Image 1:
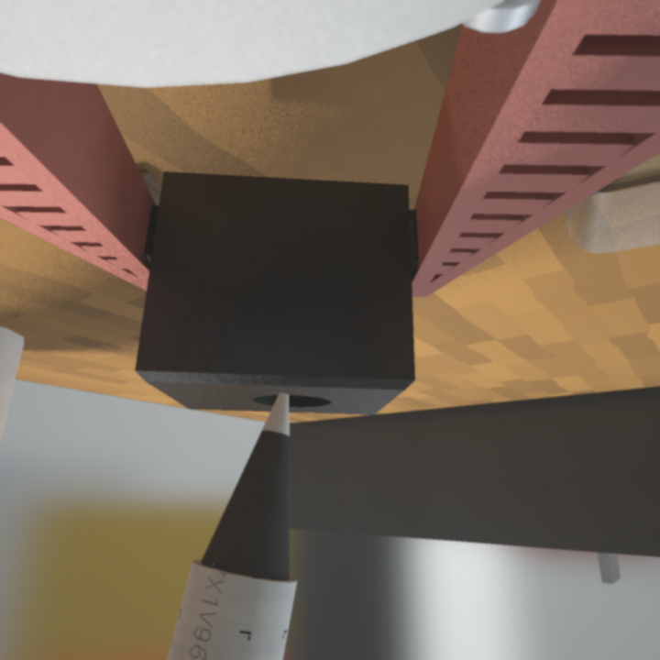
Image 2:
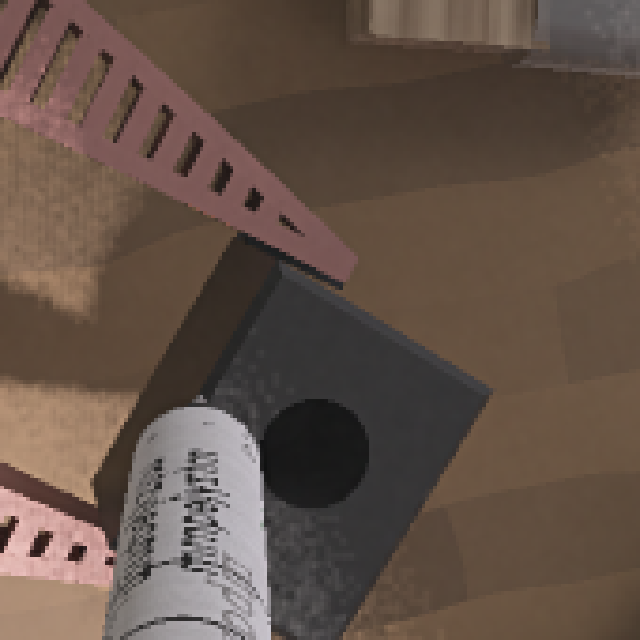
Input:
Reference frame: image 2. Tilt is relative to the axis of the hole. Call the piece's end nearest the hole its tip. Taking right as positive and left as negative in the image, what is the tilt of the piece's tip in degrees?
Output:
9°

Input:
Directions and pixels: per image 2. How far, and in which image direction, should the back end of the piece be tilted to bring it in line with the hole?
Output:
9° to the right

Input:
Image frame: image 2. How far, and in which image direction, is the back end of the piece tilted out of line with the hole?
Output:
9° to the left

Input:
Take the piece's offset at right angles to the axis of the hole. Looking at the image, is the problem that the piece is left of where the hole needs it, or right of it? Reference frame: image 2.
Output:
It's left of it.

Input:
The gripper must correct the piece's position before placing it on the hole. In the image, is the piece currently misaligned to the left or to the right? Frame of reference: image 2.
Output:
To the left

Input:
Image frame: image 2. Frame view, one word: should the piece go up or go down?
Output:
down

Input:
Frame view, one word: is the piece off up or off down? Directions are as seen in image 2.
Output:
up

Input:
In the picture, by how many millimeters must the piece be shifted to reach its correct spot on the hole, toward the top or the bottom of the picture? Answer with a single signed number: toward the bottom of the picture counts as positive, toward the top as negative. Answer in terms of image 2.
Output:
+7.9 mm

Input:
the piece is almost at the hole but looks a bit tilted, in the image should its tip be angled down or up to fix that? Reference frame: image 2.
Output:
its tip should be angled down.

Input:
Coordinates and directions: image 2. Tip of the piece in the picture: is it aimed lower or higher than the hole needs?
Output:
higher
